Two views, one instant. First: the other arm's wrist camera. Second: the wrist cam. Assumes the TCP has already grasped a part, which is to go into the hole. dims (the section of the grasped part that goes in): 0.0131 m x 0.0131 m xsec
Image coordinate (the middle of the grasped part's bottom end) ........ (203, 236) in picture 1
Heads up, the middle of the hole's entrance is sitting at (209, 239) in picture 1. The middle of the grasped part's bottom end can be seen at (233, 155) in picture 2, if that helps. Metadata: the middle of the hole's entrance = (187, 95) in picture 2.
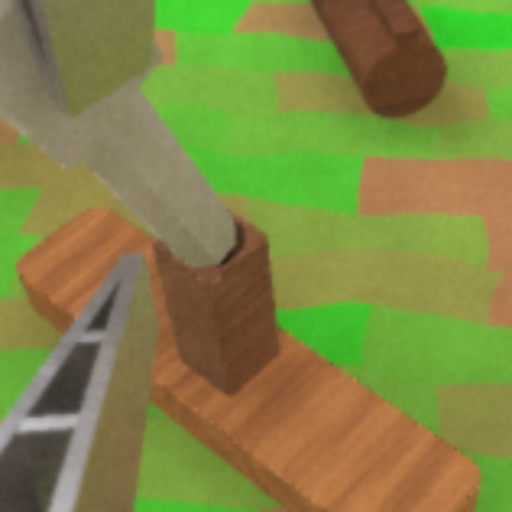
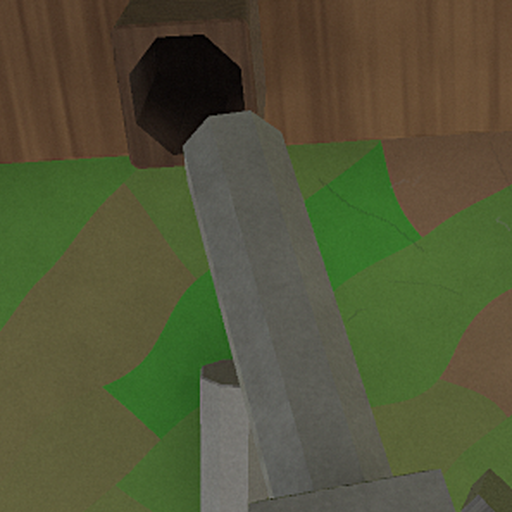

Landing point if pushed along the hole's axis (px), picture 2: (236, 137)

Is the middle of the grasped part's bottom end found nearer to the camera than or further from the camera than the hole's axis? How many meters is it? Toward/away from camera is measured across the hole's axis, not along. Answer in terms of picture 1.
Nearer, 0.0082 m

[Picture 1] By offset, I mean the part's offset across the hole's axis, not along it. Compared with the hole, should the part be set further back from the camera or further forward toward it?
Further back
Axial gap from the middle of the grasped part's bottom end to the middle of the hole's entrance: 0.0100 m
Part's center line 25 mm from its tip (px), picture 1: (164, 190)
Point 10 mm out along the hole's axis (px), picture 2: (183, 112)
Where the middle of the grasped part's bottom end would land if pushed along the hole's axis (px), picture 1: (209, 268)
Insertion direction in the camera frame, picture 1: [0.00, 0.62, 0.78]
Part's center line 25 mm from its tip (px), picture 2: (270, 281)

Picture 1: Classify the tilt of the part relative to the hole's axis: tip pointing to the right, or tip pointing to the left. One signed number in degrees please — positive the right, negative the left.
12

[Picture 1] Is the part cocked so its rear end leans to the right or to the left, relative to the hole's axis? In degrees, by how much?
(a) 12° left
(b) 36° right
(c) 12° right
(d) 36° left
a

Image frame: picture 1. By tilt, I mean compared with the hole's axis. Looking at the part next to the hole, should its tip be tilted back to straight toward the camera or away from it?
Its tip should be tilted back toward the camera.

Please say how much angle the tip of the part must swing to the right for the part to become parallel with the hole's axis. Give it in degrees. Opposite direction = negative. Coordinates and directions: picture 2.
11

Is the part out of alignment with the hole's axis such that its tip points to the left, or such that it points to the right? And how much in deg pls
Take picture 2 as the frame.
Left, 11°

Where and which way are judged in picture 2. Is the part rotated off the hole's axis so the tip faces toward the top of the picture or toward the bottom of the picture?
Up
